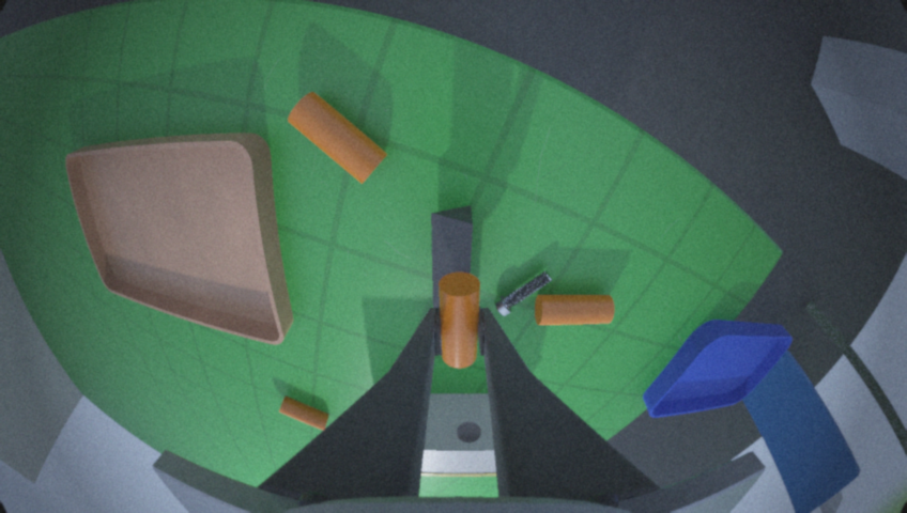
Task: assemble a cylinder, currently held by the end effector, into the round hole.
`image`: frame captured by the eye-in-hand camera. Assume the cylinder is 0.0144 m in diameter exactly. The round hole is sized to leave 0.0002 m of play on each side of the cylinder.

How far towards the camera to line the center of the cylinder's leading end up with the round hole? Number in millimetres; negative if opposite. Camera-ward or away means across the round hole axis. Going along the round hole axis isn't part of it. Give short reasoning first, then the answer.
Tip at (459, 354), round hole at (469, 432)
Gap along the axis ≈ 73.9 mm
Pushed straight in, it lands at (459, 433)
Its miss has a component of 2.0 px towards the camera
Scale that way ≈ 1.44 px/mm
Offset = 2.0 / 1.44 = 1.4 mm
Final answer: -1.4
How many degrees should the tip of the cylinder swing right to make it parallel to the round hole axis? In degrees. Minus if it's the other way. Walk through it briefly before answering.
Tip at (459, 354)
30 mm back along its center line: (459, 300)
If it were straight, that would be at (459, 300)
The difference has a component of 0.0 px right
At about 2.78 px/mm, that's 0.0 / 2.78 = 0.0 mm
Its rear end leans asin(0.0 / 30) = 0° that way
Final answer: 0
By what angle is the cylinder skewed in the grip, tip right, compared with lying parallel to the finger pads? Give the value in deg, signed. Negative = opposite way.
0
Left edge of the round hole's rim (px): (456, 431)
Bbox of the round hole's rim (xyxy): [456, 421, 481, 442]
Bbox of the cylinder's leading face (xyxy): [442, 342, 476, 367]
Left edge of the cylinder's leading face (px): (442, 354)
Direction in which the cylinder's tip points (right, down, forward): [0.01, 0.85, 0.52]
